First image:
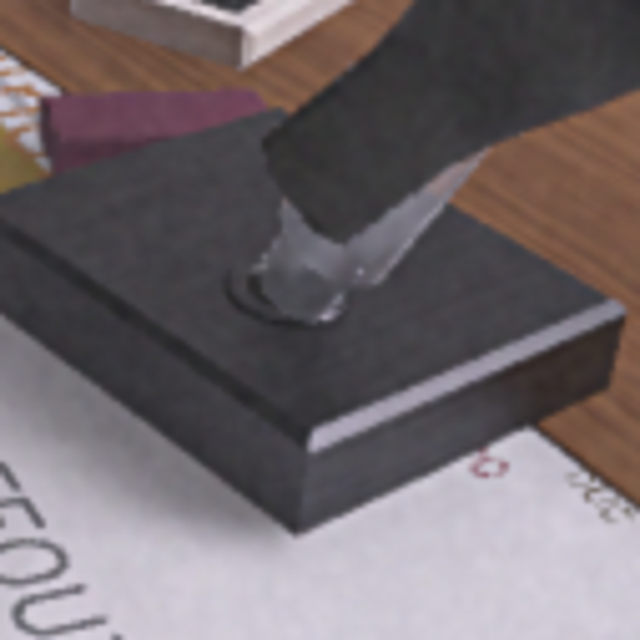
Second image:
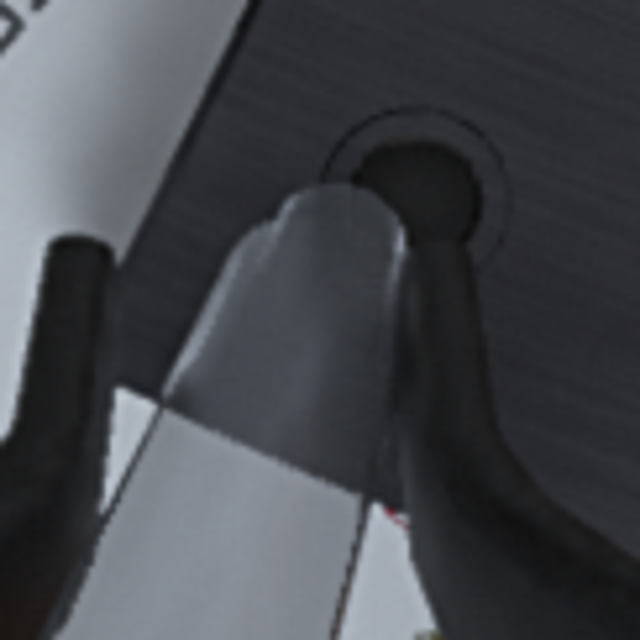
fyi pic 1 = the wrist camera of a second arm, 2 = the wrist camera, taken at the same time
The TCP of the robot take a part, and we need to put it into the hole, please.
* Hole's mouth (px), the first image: (288, 285)
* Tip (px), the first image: (294, 287)
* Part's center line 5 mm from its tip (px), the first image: (314, 262)
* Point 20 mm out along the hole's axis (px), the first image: (305, 139)
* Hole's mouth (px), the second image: (414, 202)
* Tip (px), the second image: (339, 236)
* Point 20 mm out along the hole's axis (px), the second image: (414, 203)
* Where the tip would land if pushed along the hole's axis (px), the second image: (341, 235)
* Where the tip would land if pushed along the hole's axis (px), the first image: (291, 313)
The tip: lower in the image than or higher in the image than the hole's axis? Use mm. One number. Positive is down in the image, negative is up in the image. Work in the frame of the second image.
2.7
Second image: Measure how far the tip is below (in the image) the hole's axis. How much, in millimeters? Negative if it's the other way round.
2.7
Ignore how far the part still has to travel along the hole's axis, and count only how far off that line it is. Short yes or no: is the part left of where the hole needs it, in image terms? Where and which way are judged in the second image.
Yes
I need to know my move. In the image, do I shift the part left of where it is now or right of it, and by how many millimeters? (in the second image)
Right of it, 5.9 mm
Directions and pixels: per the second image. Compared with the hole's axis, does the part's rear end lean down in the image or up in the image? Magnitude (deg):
27 degrees down
